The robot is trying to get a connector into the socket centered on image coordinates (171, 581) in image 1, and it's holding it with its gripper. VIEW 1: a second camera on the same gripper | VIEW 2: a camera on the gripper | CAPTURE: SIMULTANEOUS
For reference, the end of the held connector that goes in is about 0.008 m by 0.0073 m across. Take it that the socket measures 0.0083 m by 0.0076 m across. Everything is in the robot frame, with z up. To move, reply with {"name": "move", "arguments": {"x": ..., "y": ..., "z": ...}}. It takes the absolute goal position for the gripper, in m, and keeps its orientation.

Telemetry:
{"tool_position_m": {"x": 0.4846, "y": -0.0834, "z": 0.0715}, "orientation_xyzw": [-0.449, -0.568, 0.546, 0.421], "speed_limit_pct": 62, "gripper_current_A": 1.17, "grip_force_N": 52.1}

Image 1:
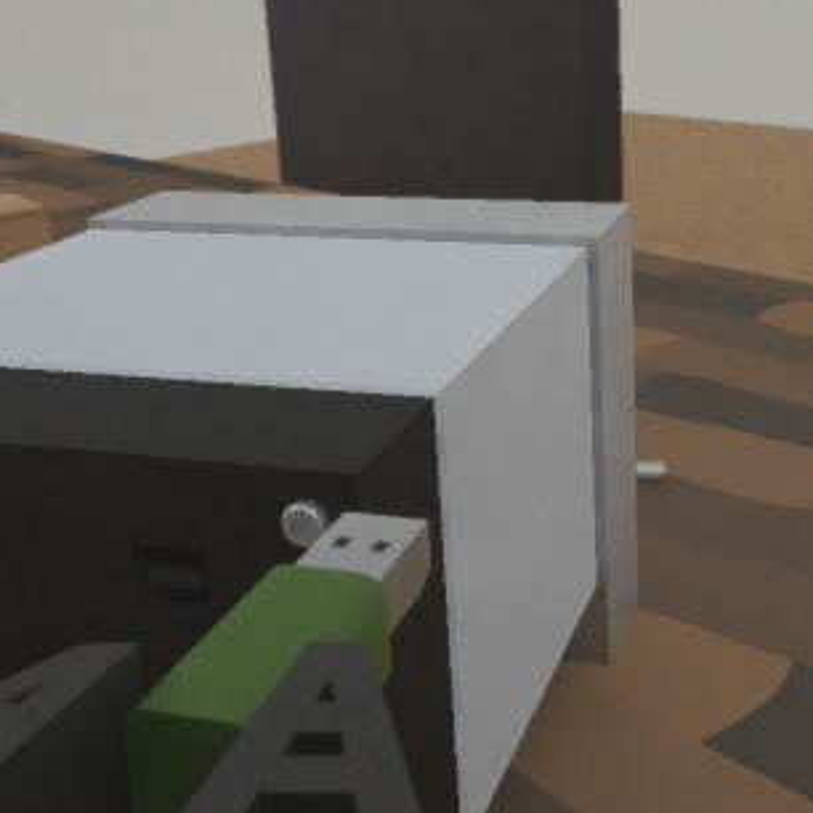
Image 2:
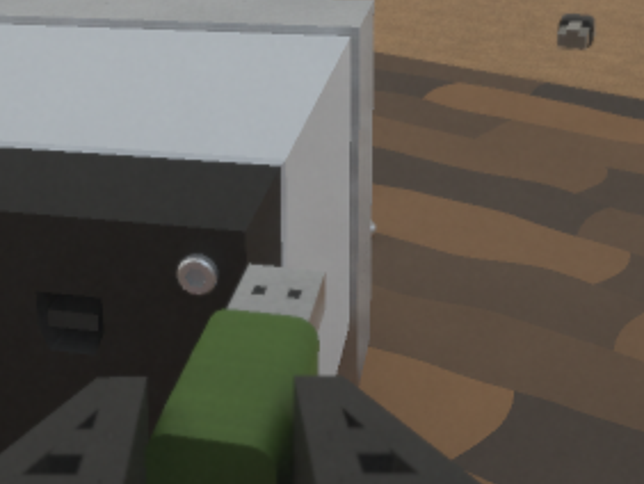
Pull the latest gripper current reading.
1.17 A
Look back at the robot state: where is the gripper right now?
{"x": 0.4846, "y": -0.0834, "z": 0.0715}
